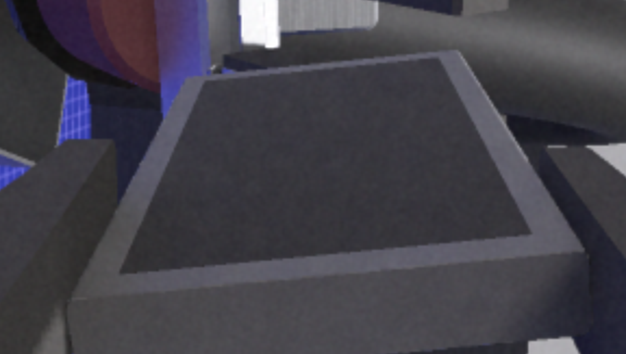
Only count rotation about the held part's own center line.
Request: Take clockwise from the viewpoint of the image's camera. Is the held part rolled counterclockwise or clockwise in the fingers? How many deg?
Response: 7° counterclockwise
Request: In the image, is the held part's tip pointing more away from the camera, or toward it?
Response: Away
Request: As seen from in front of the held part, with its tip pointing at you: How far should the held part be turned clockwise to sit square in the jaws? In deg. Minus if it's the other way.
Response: -7
